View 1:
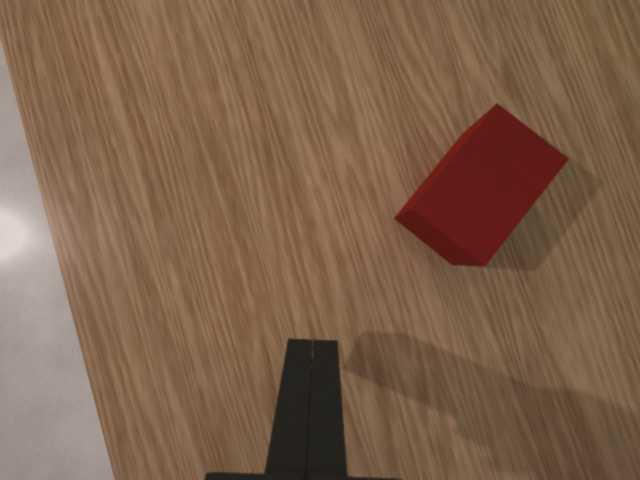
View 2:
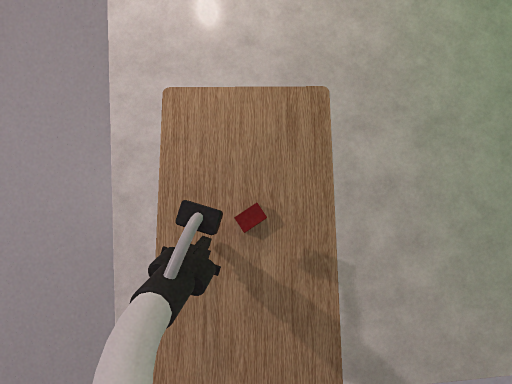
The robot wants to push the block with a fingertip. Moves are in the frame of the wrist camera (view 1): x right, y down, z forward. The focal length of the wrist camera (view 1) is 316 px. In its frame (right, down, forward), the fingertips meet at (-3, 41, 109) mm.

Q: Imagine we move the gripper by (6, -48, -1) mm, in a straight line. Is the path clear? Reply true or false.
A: true
